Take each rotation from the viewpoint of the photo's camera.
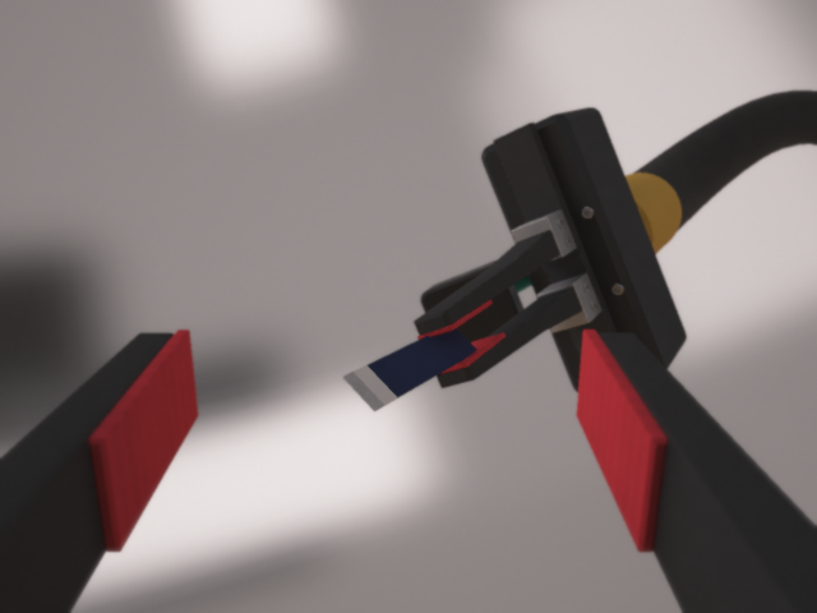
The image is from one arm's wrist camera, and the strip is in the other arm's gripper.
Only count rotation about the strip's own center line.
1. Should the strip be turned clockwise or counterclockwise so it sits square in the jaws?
clockwise
